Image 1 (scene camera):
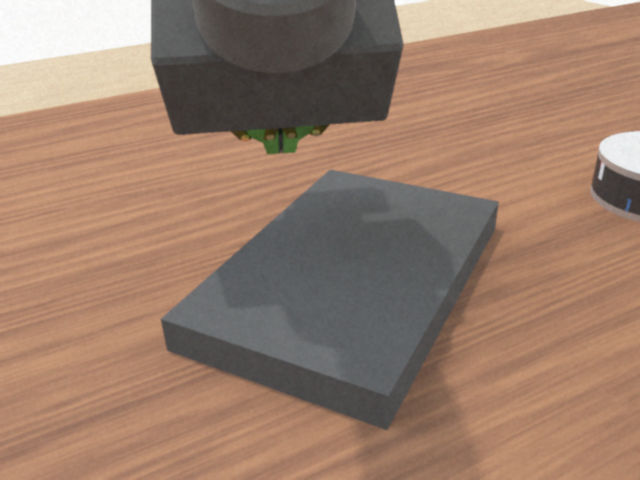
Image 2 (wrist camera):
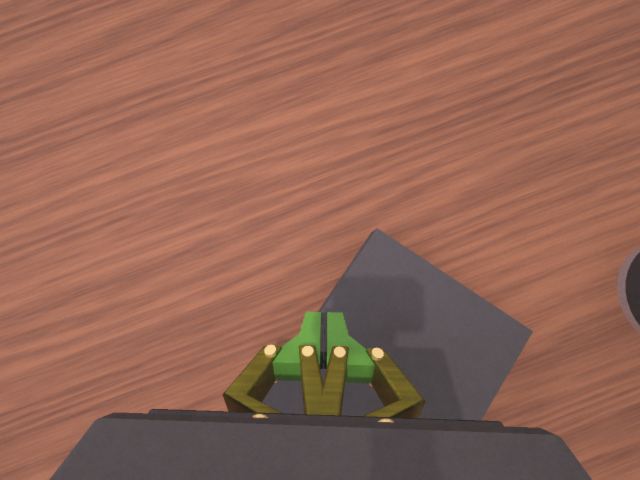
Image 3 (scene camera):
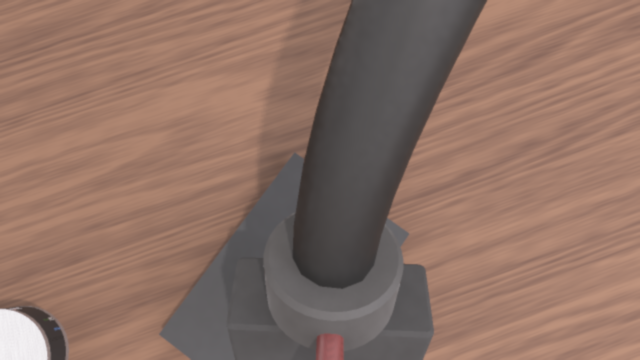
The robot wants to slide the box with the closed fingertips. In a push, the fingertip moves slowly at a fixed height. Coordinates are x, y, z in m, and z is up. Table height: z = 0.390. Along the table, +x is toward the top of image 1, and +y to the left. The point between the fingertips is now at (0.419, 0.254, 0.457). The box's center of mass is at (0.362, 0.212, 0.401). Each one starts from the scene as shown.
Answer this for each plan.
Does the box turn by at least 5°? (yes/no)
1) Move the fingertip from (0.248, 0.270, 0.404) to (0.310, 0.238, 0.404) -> no
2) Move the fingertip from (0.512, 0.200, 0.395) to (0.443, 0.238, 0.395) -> yes
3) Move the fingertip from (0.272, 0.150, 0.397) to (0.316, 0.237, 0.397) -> yes
